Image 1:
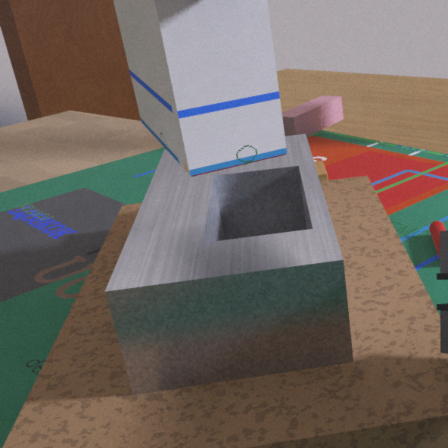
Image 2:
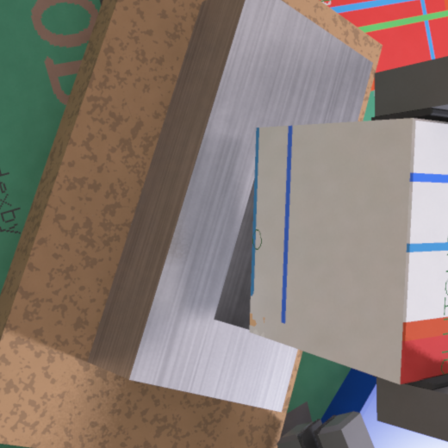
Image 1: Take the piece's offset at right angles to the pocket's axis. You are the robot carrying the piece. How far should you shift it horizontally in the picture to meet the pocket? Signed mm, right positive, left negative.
+11 mm
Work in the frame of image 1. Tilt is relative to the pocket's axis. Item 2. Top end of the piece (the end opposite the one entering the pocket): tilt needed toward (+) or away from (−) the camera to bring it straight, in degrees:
-4°
